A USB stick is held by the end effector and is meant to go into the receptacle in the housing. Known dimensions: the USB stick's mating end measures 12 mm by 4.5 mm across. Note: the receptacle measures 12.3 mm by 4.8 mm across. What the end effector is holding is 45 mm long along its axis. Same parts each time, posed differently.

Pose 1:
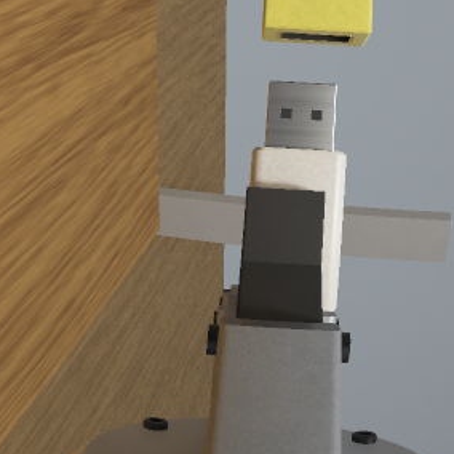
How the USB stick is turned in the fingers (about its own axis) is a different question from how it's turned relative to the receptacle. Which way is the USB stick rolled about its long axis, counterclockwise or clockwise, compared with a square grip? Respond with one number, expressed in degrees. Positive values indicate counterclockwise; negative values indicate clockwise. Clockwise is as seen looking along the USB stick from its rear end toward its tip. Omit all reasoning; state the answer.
0
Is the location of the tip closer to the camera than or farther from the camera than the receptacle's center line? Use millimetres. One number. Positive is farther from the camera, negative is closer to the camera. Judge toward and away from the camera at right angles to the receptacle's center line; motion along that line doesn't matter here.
1.9
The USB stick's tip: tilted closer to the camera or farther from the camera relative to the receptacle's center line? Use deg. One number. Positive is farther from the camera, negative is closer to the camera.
0
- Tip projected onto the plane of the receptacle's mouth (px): (305, 39)

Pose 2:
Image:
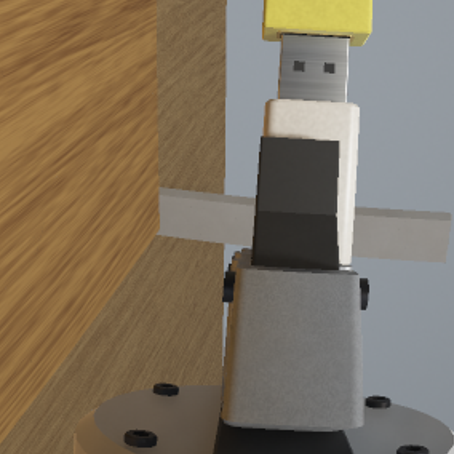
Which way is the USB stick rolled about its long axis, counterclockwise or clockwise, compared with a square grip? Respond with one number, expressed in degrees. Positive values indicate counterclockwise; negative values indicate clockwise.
0
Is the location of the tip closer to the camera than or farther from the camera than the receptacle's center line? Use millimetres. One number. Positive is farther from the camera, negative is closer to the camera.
0.0
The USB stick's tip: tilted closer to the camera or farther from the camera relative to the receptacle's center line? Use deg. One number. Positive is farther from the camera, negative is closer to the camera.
0
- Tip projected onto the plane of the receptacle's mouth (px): (315, 37)

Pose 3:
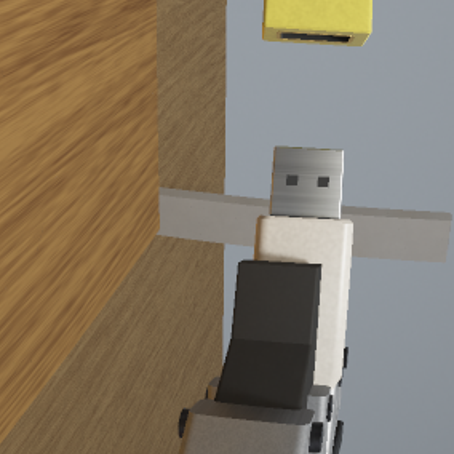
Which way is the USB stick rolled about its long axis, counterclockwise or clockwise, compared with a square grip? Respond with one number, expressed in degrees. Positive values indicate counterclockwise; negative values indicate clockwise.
-10
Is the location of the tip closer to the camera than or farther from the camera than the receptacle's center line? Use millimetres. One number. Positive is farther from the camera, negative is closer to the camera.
-0.1
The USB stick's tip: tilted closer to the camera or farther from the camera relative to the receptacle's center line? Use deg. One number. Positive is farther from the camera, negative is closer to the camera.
0
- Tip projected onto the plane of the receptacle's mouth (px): (314, 37)
